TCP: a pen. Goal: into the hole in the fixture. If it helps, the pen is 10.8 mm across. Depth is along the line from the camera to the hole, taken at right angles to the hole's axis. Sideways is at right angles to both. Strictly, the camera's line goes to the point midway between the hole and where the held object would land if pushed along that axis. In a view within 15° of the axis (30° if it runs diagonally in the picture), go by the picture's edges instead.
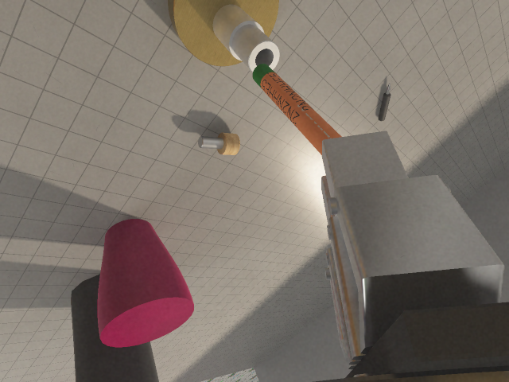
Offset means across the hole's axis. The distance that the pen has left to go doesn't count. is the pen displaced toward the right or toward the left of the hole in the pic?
toward the left

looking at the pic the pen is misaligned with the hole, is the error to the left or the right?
to the left

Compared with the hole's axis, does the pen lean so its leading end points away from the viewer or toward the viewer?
away

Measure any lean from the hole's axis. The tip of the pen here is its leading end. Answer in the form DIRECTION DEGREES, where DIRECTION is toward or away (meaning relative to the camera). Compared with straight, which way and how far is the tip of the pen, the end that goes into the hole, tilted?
away 2

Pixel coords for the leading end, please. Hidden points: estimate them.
(260, 72)

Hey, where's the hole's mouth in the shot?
(264, 58)

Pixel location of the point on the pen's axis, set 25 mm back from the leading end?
(281, 94)

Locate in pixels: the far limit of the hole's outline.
(270, 65)

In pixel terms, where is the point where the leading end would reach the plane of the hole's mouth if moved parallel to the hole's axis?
(252, 64)
